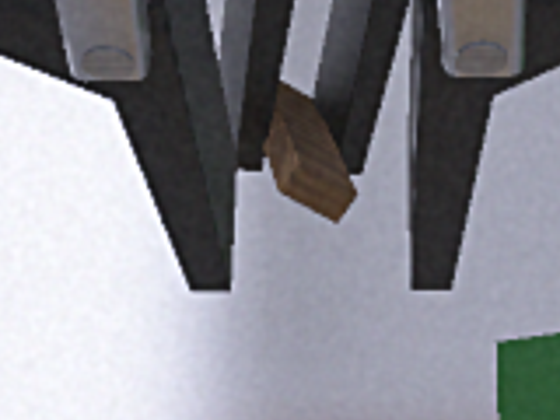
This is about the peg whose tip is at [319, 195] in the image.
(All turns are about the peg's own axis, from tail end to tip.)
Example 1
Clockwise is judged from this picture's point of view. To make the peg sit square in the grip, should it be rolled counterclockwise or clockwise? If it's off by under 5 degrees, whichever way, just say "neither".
Counterclockwise
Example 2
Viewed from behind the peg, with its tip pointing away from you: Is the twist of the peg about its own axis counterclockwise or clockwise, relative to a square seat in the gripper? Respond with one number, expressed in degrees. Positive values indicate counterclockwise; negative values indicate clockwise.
24
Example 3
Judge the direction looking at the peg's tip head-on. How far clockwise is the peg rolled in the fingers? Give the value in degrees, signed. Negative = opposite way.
24
